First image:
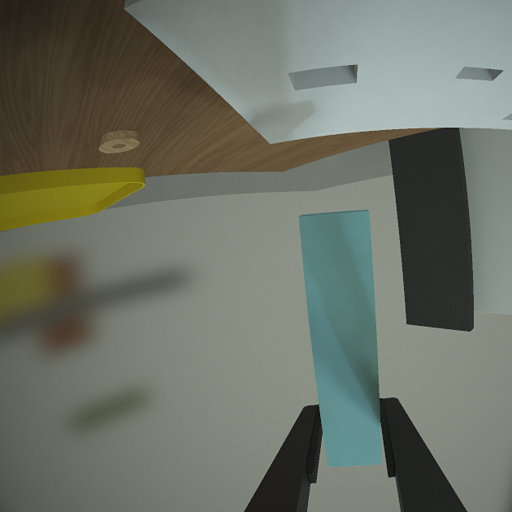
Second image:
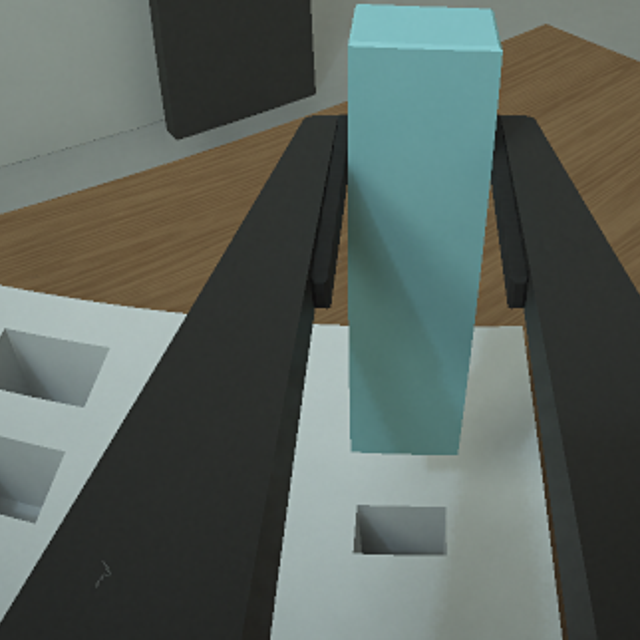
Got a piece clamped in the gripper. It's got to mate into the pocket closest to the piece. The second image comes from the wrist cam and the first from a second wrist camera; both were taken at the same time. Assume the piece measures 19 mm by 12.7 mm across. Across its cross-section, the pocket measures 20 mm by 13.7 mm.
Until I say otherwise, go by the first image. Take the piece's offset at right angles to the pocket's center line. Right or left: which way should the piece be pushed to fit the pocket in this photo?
It should be pushed to the right.

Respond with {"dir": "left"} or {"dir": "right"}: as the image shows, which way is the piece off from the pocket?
{"dir": "left"}

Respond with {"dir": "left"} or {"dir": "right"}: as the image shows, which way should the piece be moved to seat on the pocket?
{"dir": "right"}

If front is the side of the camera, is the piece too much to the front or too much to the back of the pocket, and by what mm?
Too much to the front, 1.5 mm.

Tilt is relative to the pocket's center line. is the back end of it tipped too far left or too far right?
left
